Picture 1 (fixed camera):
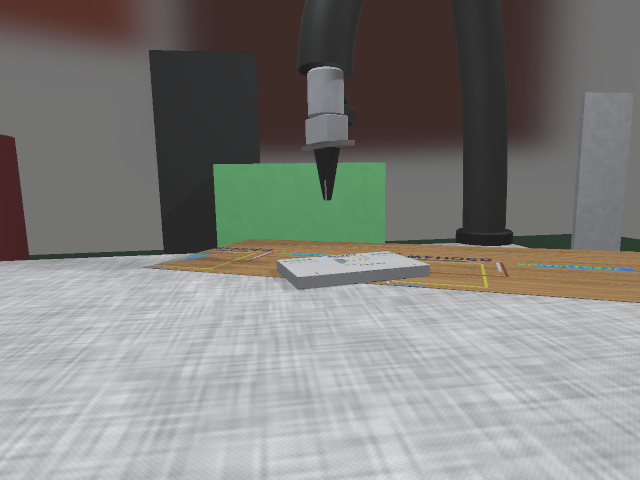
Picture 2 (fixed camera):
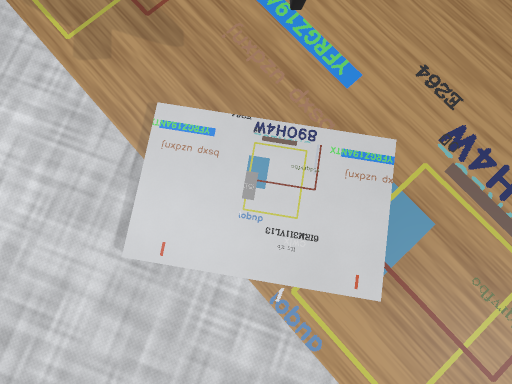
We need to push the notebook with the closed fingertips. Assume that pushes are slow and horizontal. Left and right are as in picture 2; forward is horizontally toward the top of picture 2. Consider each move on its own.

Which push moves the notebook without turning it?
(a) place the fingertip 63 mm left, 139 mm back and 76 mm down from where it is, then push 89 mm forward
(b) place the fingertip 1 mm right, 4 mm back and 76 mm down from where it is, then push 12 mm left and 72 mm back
(b)

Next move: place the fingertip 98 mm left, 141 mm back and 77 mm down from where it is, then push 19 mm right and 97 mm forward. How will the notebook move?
It slides, and turns clockwise by about 35° (seen from above).

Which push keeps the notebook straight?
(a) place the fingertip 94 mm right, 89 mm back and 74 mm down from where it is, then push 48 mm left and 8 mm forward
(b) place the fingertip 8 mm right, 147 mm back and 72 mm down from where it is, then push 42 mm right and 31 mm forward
(a)

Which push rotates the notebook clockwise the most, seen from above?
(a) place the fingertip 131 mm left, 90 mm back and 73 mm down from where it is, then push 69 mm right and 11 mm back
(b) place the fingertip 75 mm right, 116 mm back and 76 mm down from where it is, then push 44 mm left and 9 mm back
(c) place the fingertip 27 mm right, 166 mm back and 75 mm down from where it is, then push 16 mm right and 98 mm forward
(b)

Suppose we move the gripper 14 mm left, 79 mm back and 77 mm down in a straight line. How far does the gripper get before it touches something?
About 99 mm

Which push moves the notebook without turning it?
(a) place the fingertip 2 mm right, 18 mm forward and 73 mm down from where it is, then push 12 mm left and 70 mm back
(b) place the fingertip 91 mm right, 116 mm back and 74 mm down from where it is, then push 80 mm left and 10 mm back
(a)

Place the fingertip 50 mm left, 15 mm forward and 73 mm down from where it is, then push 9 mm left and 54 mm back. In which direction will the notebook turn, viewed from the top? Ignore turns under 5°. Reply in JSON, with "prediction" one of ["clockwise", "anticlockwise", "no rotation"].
{"prediction": "anticlockwise"}

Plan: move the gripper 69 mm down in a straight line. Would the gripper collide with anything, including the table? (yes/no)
no

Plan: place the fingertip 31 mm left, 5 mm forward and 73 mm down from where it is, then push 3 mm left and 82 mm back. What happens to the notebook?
It slides, and turns counterclockwise by about 25° (seen from above).

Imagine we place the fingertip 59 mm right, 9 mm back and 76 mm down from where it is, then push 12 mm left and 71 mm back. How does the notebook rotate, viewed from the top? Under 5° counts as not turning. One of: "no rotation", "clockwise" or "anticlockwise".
clockwise

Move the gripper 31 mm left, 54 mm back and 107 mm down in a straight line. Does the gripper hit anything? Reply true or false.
true
